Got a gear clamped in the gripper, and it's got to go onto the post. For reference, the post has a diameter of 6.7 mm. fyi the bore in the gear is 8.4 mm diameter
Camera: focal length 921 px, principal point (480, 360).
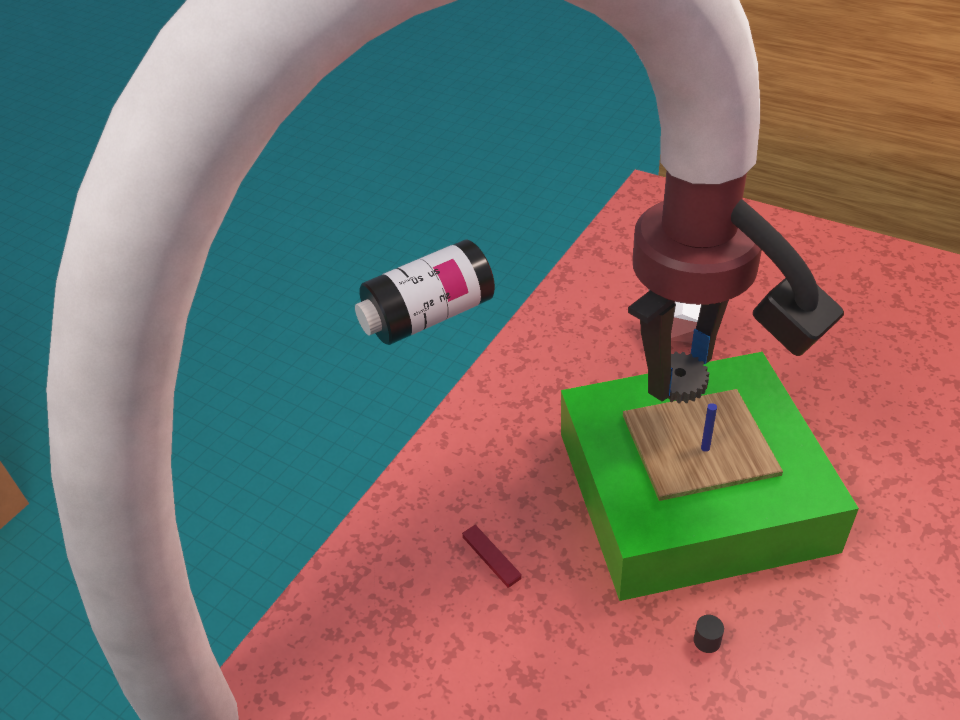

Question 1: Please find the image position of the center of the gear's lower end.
(678, 381)
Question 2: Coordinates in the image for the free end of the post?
(712, 406)
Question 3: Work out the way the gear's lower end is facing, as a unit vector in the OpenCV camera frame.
[0.04, 0.67, 0.74]
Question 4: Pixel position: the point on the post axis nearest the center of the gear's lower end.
(712, 404)
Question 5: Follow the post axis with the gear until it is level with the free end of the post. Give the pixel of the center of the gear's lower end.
(678, 384)
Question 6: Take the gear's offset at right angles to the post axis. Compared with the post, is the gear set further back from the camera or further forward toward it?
Further back
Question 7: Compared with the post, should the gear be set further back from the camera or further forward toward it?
Further forward
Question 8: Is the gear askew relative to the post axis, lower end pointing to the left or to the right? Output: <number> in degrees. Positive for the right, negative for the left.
-2
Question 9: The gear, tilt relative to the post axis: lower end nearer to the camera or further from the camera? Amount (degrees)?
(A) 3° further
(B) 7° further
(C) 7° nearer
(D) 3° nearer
A
